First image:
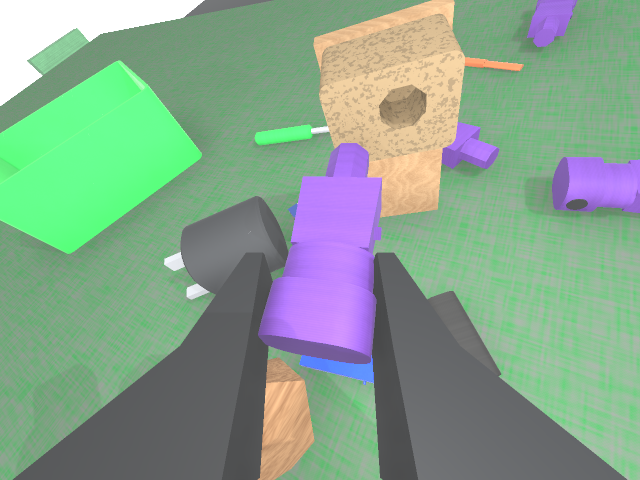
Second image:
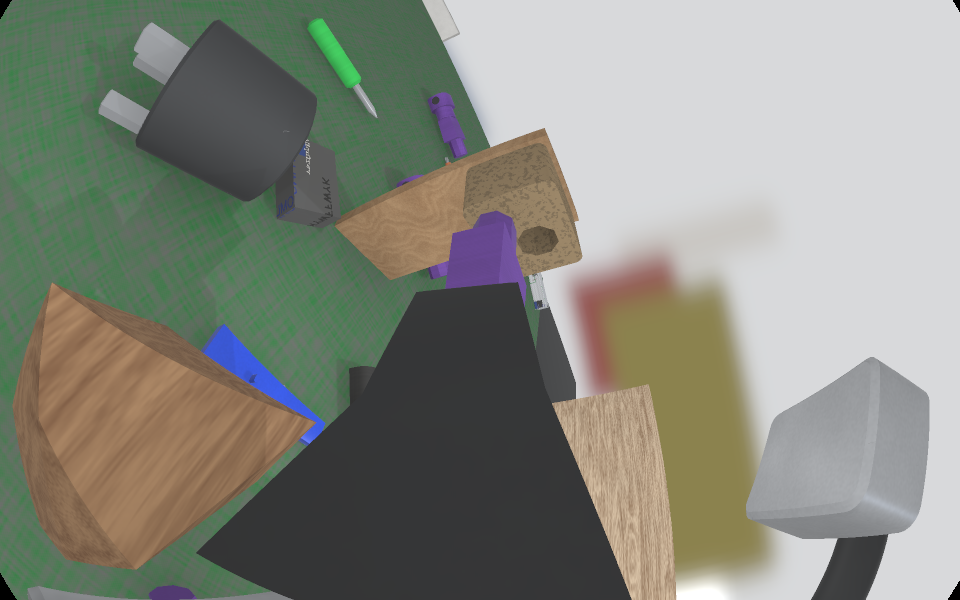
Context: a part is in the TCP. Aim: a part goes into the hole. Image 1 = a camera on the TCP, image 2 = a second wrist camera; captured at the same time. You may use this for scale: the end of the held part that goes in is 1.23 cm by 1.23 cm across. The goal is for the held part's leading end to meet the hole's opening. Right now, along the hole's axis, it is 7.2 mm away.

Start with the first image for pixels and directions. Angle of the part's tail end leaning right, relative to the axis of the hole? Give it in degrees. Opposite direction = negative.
-8.8
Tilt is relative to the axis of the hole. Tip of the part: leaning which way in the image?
Right
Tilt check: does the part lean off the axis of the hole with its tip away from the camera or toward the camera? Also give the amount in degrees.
toward, 0.4°
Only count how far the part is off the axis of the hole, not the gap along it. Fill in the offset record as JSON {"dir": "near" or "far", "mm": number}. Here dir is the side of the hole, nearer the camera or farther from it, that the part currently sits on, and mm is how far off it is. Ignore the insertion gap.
{"dir": "far", "mm": 9.1}
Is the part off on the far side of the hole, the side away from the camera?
Yes
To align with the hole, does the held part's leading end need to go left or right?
right
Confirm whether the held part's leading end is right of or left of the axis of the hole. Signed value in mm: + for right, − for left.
-17.6
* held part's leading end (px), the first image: (350, 157)
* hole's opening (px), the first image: (402, 108)
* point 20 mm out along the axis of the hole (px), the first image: (411, 152)
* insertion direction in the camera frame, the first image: [0.04, -0.84, 0.55]
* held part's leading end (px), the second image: (494, 227)
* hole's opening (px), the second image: (537, 241)
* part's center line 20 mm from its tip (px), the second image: (490, 271)
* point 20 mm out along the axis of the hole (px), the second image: (543, 286)
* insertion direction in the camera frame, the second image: [0.02, -0.81, 0.59]
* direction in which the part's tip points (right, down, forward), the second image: [0.09, -0.72, 0.69]
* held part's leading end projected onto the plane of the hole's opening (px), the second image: (494, 212)
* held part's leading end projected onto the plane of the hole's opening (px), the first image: (350, 143)
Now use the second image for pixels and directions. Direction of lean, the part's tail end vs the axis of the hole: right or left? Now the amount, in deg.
left, 2.8°
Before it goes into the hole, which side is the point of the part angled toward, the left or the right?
It's angled toward the right.
